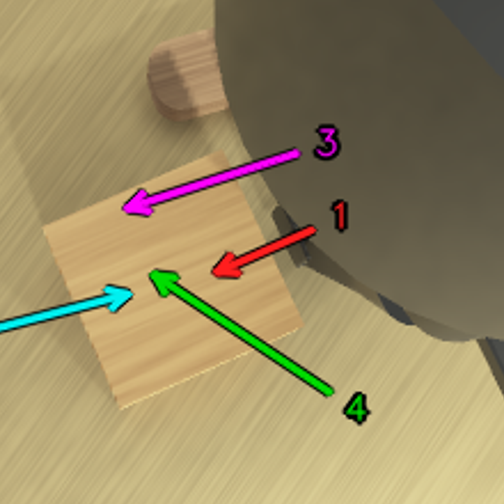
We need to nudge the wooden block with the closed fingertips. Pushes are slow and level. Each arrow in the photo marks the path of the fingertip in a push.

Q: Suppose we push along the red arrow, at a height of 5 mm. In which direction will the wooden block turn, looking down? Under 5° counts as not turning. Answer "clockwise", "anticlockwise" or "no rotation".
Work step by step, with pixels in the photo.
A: The push goes from (311, 230) to (217, 271).
In the photo, it goes mostly left.
The center of mass is at (167, 287). Projected to the push's height, it's at (164, 295).
The push's line passes through the center of mass.
Pushing left, through the center of mass, slides it with almost no turn.
Answer: no rotation
